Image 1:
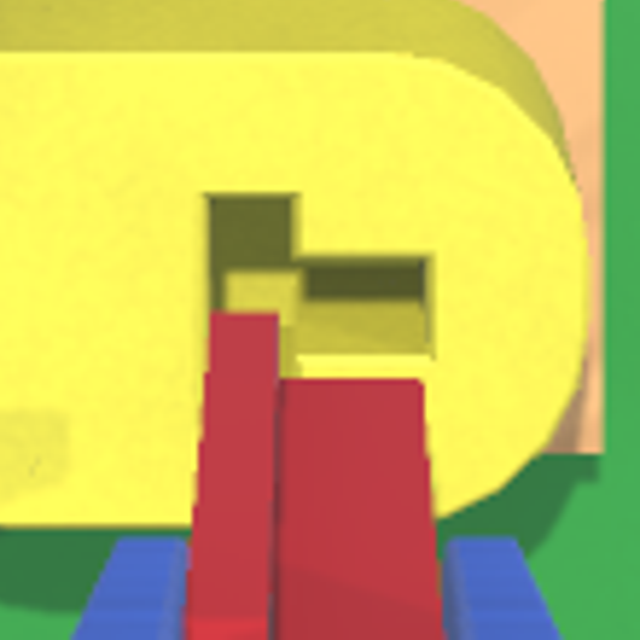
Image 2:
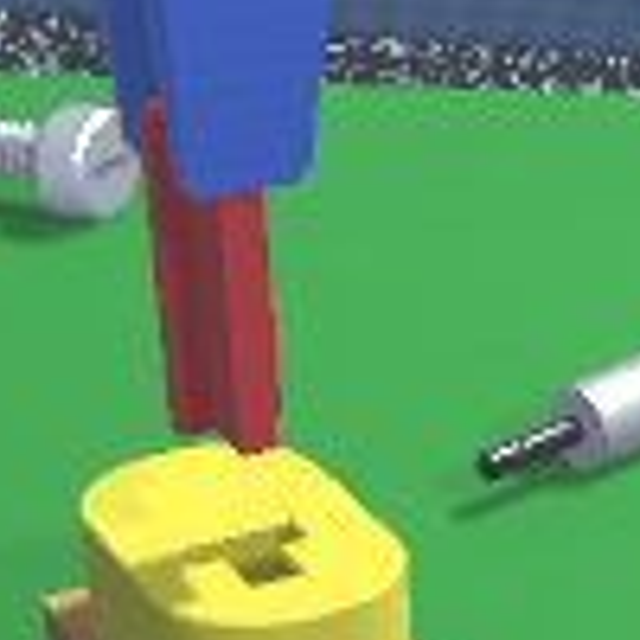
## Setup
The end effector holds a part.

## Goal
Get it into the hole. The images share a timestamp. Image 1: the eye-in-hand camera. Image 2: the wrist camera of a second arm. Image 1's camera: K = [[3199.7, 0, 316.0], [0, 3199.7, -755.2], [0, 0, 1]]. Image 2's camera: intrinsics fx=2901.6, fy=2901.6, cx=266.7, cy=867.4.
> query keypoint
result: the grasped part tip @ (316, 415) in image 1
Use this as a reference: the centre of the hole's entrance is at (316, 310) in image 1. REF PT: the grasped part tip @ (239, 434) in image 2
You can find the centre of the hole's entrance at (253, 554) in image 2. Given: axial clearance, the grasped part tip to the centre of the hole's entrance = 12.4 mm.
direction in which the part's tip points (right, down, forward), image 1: [0.00, -0.05, 1.00]
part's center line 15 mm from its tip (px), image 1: (316, 561)
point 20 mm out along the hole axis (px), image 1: (316, 480)
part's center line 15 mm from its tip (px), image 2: (225, 278)
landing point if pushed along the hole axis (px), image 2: (250, 555)
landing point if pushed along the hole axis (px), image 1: (316, 315)
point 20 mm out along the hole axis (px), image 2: (235, 355)
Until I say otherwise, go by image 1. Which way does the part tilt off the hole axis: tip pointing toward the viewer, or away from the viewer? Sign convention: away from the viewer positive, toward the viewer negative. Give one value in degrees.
0.0
